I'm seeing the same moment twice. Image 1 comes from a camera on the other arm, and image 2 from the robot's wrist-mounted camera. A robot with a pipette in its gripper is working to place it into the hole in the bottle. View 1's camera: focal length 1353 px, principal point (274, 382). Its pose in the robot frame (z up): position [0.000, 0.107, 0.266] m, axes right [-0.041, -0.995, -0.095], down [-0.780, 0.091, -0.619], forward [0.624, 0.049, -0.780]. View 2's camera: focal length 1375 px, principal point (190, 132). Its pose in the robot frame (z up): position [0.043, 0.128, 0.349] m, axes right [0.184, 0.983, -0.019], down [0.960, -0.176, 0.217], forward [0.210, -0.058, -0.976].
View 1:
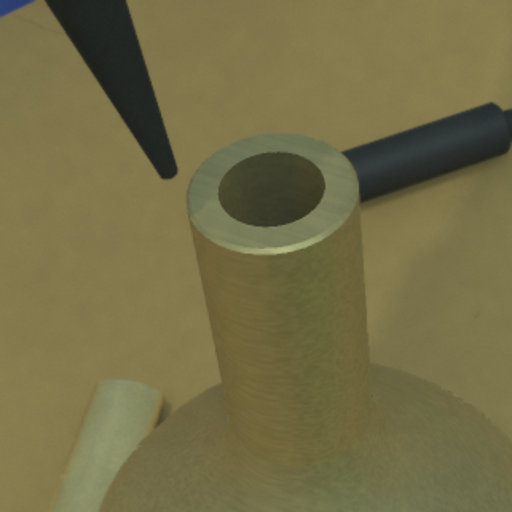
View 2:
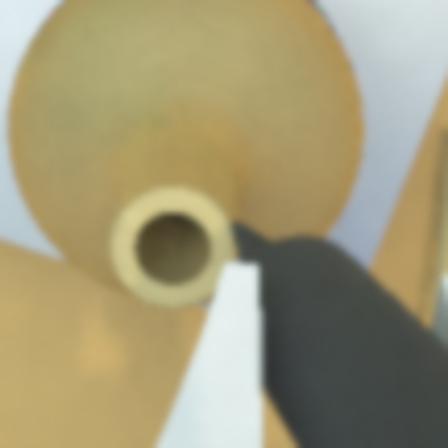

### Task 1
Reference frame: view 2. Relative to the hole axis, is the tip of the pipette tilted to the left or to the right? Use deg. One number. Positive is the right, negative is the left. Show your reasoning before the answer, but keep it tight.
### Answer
Tip at (236, 227)
50 mm back along its center line: (337, 355)
If it were straight, that would be at (243, 383)
The difference has a component of 93.6 px to the right
At about 11.03 px/mm, that's 93.6 / 11.03 = 8.5 mm
Its tail end leans asin(8.5 / 50) = 10° that way, so its tip points to the left
Answer: -10

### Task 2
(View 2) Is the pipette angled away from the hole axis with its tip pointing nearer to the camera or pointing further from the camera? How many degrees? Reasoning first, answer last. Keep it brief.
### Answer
Tip at (236, 227)
50 mm back along its center line: (337, 355)
If it were straight, that would be at (243, 383)
The difference has a component of 28.3 px nearer to the camera
At about 10.35 px/mm, that's 28.3 / 10.35 = 2.7 mm
Its tail end leans asin(2.7 / 50) = 3° that way, so its tip points further from the camera
Answer: further, 3°

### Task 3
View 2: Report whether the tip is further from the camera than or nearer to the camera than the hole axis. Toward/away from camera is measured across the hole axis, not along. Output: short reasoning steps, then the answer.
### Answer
View 2: tip at (236, 227), hole at (172, 248)
View 1: tip at (169, 172), hole at (271, 188)
Let g be the gap along the axis, d the offset away from view 2's camera, and s the offset to the right in view 2
s ≈ 8.0 mm
In view 2 it looks -3.5 mm out along the axis: 0.3 g + 0.95 d - 0.07 s = -3.5
In view 1 it looks 2.7 mm out along the axis: 0.73 g + 0.66 d + 0.18 s = 2.7
Solving: g = 6.3 mm, d = -5.1 mm
Answer: nearer

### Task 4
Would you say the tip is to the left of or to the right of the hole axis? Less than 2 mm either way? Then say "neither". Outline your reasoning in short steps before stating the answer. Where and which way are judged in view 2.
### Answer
Tip at (236, 227), hole at (172, 248)
Gap along the axis ≈ 6.3 mm
Pushed straight in, it lands at (235, 213)
Its miss has a component of 61.4 px to the right
Scale that way ≈ 7.63 px/mm
Offset = 61.4 / 7.63 = 8.0 mm
Answer: right
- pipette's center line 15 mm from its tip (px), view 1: (109, 46)
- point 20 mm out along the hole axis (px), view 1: (248, 15)
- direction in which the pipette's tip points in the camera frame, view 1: [0.27, 0.58, 0.77]
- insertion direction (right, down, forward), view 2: [0.02, -0.22, 0.98]
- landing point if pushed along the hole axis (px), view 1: (179, 221)

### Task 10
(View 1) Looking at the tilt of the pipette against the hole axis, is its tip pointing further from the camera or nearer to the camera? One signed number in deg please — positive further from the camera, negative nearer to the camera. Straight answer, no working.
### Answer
0
